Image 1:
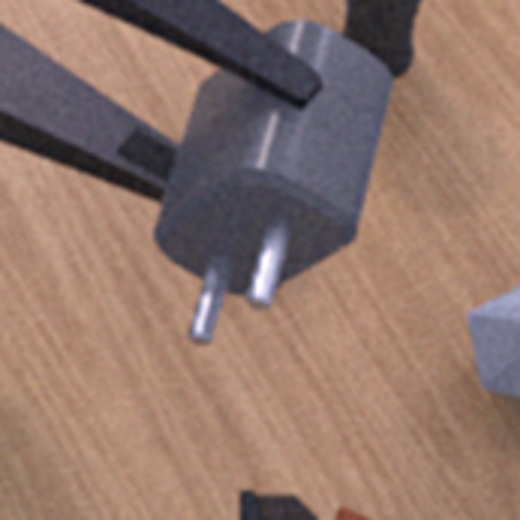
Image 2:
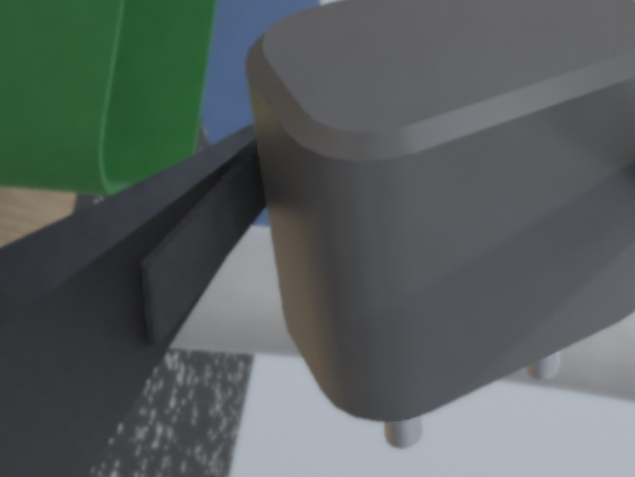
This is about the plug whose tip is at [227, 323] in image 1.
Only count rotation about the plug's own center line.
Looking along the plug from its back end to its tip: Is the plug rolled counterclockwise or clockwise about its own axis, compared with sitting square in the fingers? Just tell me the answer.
Counterclockwise
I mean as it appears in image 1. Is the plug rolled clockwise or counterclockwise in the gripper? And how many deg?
Clockwise, 31.7 degrees
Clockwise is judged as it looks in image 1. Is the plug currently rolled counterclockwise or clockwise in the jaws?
Clockwise
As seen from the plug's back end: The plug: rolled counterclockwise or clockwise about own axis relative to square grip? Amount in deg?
Counterclockwise, 31.7 degrees
